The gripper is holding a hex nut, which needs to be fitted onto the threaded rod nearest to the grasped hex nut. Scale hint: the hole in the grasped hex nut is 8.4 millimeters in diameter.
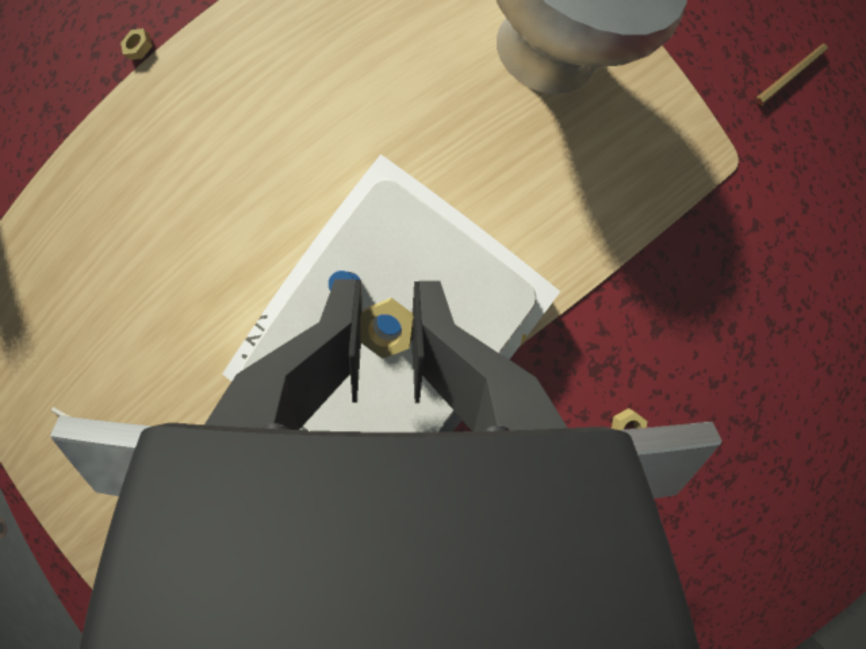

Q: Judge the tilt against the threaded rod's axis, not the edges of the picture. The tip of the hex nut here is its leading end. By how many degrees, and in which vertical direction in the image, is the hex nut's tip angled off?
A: 8° up
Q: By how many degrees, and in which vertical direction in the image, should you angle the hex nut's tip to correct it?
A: 8° down
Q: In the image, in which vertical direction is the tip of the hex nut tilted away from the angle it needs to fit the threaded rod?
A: Up
